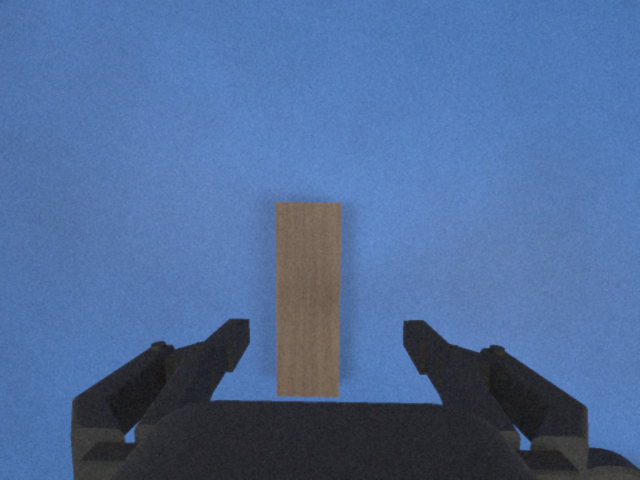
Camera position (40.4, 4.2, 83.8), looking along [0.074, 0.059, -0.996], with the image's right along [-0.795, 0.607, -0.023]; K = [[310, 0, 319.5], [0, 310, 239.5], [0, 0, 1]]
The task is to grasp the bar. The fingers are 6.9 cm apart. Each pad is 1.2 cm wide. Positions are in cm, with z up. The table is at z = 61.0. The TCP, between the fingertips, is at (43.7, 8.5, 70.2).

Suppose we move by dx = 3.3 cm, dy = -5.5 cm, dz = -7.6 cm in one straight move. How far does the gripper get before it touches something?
About 8.9 cm

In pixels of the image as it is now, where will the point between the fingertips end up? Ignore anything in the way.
(240, 255)

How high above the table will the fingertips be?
1.6 cm
